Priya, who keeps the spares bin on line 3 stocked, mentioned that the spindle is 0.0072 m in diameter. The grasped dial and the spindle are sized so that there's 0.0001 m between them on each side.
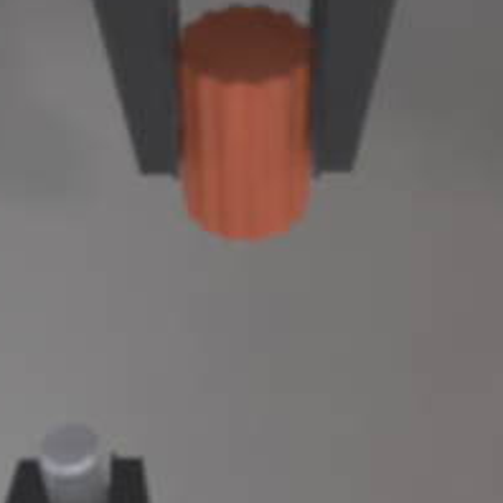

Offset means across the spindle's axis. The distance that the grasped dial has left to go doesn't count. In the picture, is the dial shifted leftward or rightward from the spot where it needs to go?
It's shifted rightward.
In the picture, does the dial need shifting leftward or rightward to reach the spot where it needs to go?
It needs shifting leftward.
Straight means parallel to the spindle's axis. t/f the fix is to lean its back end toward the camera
false
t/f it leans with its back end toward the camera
true
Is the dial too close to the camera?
No.
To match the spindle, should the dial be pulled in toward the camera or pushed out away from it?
Pulled in
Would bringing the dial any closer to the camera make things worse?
No
